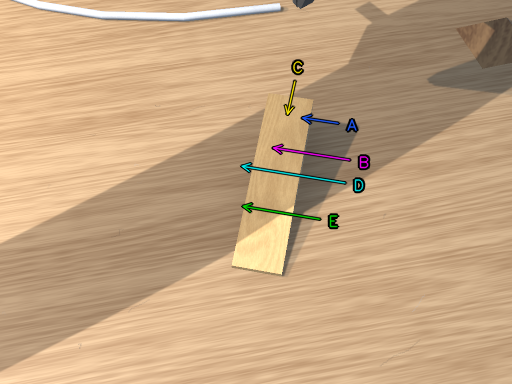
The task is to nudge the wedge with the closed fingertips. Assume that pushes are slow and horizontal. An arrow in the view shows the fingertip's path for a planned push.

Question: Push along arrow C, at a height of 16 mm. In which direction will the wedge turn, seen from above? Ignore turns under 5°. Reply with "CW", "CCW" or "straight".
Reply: straight
